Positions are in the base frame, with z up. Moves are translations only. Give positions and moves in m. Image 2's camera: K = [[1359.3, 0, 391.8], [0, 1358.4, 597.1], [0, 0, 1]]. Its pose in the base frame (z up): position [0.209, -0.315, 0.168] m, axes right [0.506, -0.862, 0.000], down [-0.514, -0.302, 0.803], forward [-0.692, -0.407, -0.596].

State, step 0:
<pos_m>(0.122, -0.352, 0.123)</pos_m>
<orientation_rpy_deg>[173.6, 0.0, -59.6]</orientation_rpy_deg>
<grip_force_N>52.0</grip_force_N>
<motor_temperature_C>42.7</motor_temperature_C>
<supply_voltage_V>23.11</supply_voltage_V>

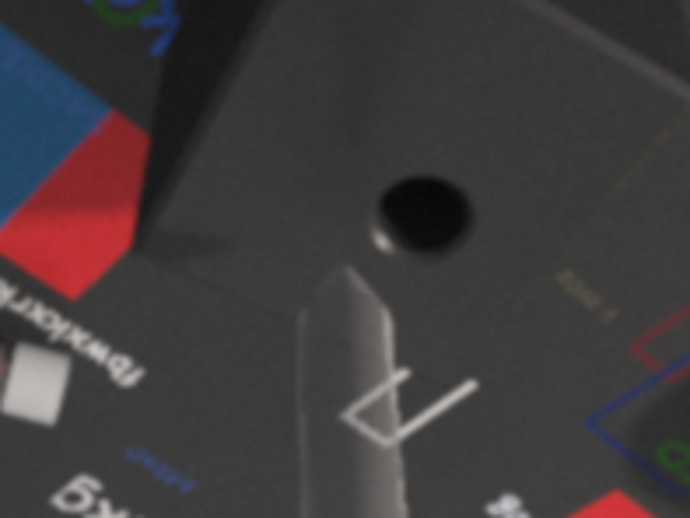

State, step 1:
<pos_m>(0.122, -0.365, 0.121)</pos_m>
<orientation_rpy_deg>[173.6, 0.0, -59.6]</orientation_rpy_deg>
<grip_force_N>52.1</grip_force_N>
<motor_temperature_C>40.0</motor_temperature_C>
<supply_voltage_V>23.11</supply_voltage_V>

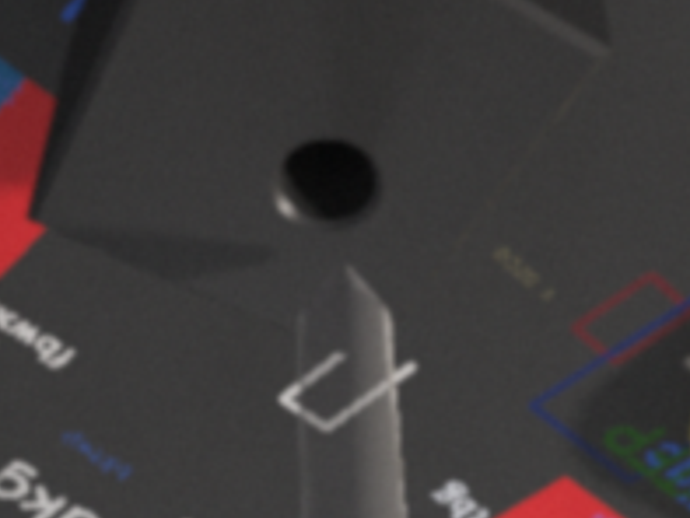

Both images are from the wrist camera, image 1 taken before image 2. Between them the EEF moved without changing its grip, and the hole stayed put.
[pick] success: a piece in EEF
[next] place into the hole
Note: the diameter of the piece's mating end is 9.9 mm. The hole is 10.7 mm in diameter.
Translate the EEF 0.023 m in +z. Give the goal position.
(0.122, -0.365, 0.144)
